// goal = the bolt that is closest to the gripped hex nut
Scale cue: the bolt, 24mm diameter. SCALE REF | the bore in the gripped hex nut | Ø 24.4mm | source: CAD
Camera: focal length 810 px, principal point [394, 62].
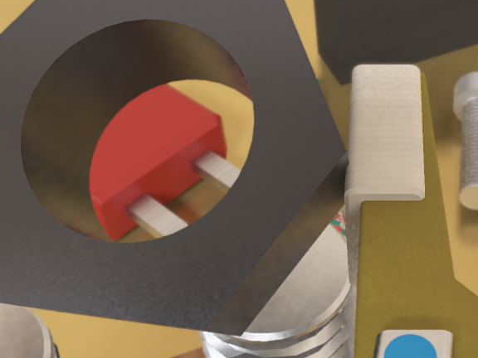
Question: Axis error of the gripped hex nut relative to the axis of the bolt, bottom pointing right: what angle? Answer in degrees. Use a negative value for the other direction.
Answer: 9
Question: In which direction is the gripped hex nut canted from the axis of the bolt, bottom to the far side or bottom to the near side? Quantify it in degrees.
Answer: 32° to the far side
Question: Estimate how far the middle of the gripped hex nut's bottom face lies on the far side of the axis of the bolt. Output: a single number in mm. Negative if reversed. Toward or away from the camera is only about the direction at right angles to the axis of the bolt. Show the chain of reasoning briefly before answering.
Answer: Bottom at [184, 169], bolt at [272, 266]
Gap along the axis ≈ 18.2 mm
Pushed straight on, it lands at [206, 261]
Its miss has a component of 21.2 px to the far side
Scale that way ≈ 5.48 px/mm
Offset = 21.2 / 5.48 = 3.9 mm
So: 3.9
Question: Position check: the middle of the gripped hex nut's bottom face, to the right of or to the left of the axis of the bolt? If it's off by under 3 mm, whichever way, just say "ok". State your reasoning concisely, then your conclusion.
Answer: Bottom at [184, 169], bolt at [272, 266]
Gap along the axis ≈ 18.2 mm
Pushed straight on, it lands at [206, 261]
Its miss has a component of 64.2 px left
Scale that way ≈ 7.26 px/mm
Offset = 64.2 / 7.26 = 8.8 mm
So: Left
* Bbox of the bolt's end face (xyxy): [194, 209, 349, 333]
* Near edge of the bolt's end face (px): [287, 330]
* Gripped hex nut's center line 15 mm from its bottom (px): [152, 138]
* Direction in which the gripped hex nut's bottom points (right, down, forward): [0.00, 0.35, 0.94]
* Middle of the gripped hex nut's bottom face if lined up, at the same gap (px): [258, 174]
